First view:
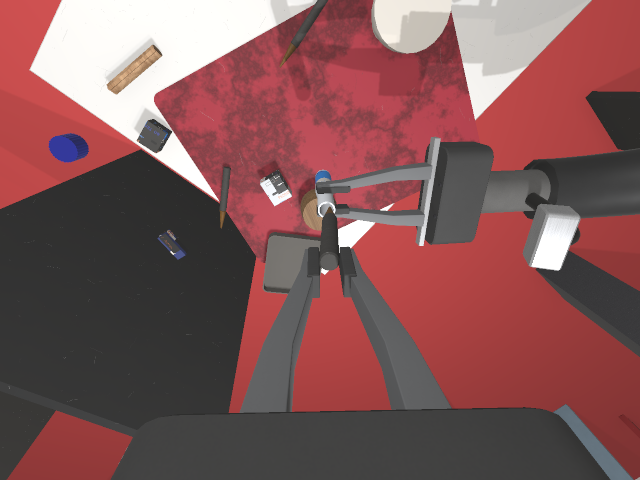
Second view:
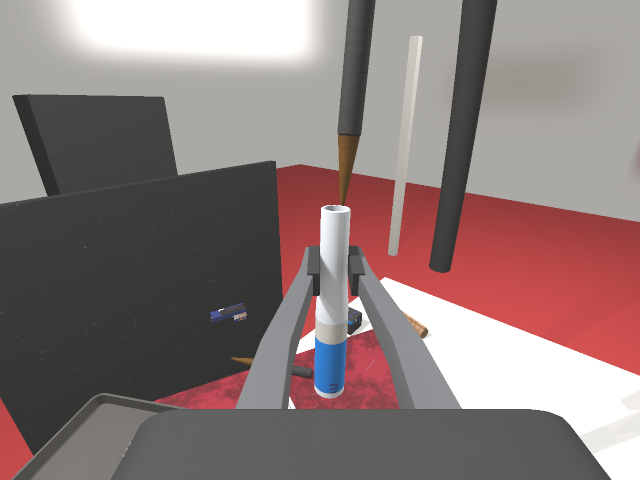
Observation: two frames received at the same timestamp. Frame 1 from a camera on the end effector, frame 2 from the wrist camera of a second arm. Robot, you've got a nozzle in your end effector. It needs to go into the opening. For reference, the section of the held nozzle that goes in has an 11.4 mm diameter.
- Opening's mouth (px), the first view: (326, 210)
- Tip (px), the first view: (329, 207)
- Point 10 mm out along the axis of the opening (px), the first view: (327, 213)
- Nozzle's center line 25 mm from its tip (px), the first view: (329, 215)
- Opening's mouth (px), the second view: (335, 208)
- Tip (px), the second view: (342, 205)
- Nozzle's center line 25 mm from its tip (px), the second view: (346, 158)
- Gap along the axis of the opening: 2.4 mm
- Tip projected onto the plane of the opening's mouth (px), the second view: (342, 209)
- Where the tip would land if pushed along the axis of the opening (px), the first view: (329, 206)
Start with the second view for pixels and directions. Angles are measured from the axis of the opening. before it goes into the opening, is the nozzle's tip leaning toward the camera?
yes
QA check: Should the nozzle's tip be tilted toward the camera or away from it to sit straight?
The tip should be tilted 3° away from the camera.
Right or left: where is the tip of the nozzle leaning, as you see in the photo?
left
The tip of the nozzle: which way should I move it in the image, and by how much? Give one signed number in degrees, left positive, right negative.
-3°
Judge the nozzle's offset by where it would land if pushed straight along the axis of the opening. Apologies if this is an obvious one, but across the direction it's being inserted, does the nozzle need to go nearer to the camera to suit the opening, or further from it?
further
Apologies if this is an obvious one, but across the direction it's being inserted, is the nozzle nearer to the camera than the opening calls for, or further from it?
nearer
